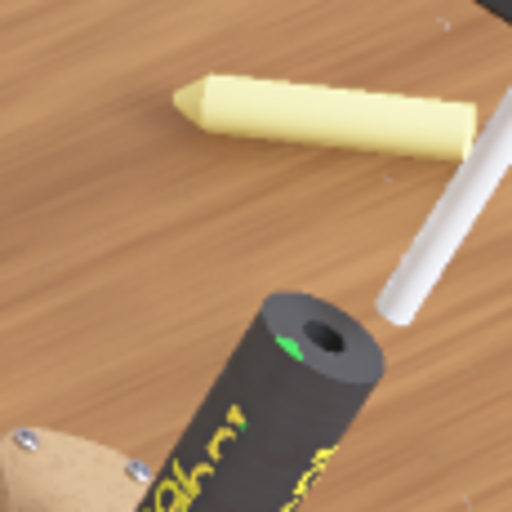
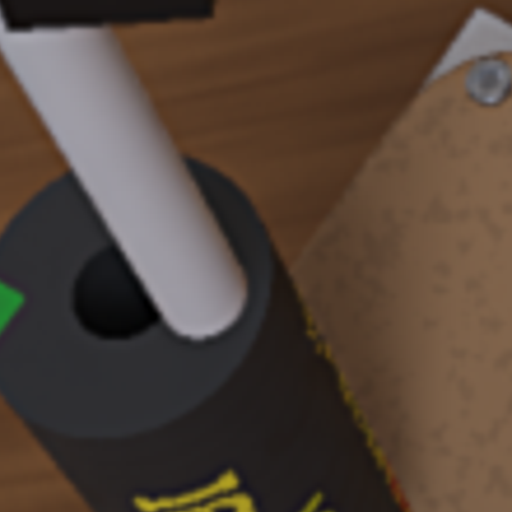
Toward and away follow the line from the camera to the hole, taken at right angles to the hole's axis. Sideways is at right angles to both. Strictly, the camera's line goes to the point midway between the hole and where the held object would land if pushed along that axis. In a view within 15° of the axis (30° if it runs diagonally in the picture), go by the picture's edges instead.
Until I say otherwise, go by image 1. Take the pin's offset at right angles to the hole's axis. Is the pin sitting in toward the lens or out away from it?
out

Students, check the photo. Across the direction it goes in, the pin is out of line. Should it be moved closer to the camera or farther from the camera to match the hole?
Closer

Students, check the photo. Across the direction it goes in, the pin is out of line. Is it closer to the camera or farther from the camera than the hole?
Farther

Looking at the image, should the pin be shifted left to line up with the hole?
Yes

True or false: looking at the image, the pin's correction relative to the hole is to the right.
False

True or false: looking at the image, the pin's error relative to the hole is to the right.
True
